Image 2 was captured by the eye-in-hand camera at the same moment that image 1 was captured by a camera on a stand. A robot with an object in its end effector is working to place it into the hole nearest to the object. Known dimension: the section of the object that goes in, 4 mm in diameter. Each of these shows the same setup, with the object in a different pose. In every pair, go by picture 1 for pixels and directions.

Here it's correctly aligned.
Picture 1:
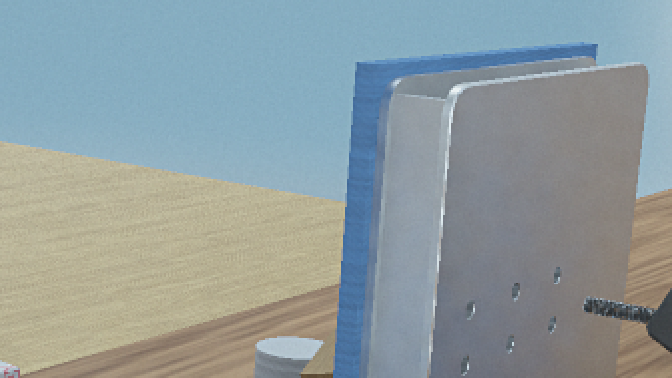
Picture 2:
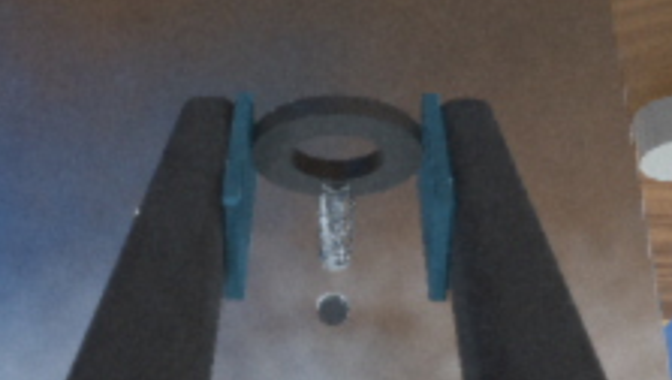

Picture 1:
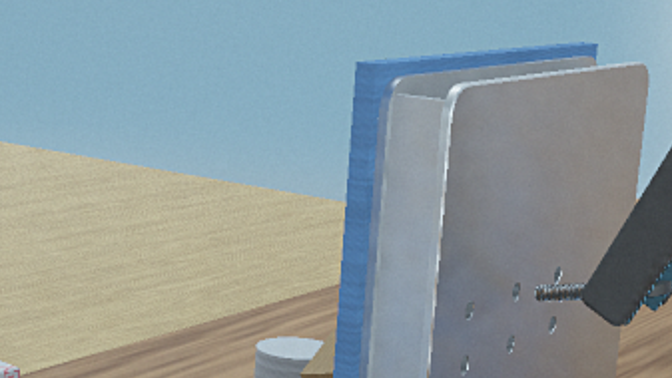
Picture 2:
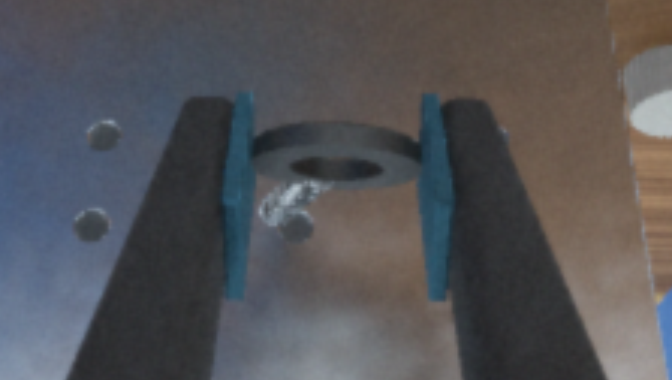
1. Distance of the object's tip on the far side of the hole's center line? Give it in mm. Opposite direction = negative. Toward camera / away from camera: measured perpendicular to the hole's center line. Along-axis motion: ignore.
+2.5
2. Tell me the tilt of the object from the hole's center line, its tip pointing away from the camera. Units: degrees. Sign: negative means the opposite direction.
+19
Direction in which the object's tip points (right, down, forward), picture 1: [-0.67, 0.02, 0.74]

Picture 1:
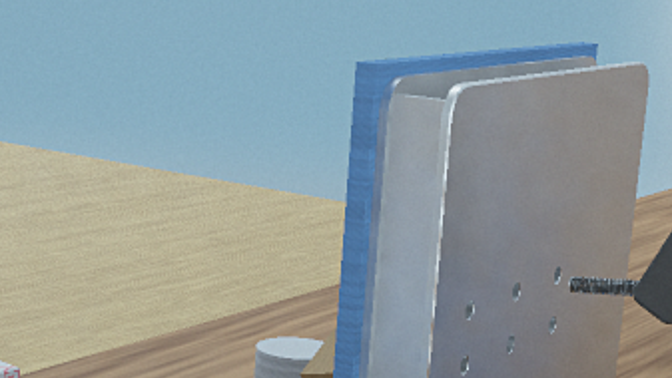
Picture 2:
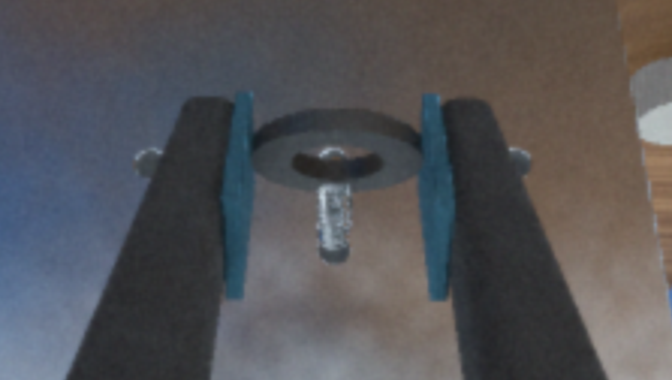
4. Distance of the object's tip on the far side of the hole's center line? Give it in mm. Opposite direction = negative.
-0.7
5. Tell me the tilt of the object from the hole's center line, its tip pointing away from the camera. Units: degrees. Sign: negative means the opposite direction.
+2
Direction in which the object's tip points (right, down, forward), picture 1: [-0.86, -0.06, 0.51]
